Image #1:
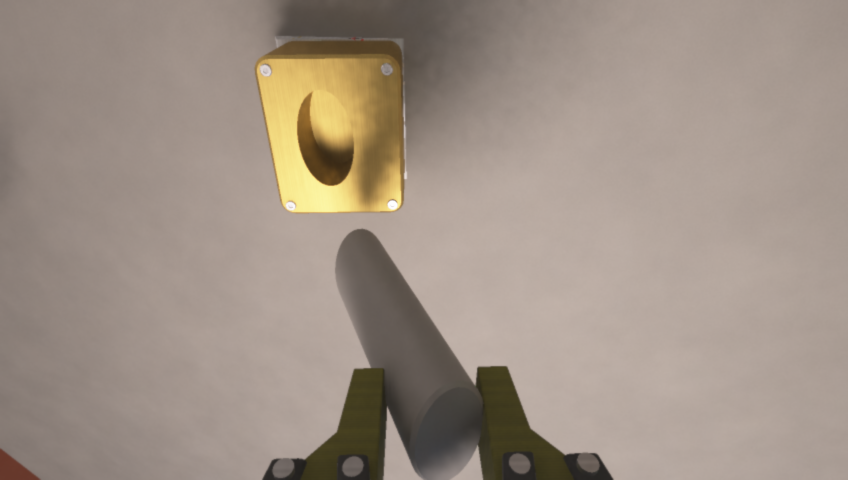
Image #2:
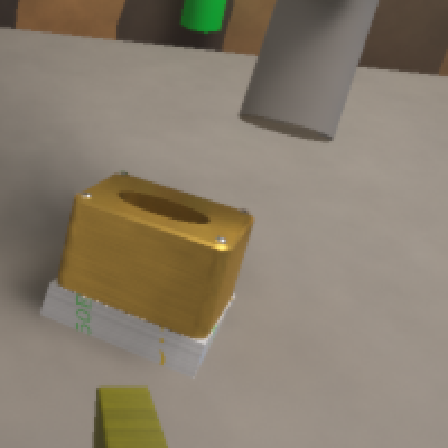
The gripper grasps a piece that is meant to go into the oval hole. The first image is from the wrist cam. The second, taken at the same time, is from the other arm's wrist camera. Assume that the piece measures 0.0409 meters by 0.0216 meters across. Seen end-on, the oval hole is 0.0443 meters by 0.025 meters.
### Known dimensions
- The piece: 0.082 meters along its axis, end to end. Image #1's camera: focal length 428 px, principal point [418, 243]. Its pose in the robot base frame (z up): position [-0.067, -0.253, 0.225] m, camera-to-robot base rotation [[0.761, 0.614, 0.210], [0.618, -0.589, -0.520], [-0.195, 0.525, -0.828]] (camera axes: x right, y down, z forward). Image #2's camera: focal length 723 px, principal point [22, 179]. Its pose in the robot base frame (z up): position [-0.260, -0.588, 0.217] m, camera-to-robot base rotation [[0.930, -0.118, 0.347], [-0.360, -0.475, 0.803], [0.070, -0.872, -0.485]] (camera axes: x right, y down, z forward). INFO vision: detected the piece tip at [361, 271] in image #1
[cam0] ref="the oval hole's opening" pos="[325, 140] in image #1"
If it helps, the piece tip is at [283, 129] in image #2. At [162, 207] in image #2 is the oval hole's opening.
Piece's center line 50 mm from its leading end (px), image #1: [405, 355]
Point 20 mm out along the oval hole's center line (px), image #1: [317, 157]
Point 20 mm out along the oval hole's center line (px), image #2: [173, 165]
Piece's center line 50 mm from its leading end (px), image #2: [319, 22]
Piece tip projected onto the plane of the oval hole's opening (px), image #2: [255, 224]
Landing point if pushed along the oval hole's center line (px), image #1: [370, 217]
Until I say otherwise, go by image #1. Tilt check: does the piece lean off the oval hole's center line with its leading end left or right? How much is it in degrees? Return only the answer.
Left, 20.2°
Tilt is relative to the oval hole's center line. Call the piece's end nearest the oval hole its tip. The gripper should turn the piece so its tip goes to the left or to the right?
So the tip goes to the right.
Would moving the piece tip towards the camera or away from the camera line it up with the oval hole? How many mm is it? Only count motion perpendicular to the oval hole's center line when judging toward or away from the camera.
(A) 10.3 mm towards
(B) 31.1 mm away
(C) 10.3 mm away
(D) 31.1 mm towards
D
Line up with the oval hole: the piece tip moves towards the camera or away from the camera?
Towards
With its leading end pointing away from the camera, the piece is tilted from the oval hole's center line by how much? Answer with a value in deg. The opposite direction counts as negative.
8.5
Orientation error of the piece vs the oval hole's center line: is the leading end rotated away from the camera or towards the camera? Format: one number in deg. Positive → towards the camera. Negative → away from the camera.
-8.5
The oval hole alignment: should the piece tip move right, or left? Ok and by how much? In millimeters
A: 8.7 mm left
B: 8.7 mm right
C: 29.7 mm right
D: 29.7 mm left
D
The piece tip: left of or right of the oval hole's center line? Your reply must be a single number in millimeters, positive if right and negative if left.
29.7
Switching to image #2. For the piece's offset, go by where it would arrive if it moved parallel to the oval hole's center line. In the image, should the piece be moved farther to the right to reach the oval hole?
No
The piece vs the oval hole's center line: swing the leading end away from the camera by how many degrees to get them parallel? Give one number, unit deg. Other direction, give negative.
21.7
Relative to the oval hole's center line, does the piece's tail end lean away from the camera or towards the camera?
Away
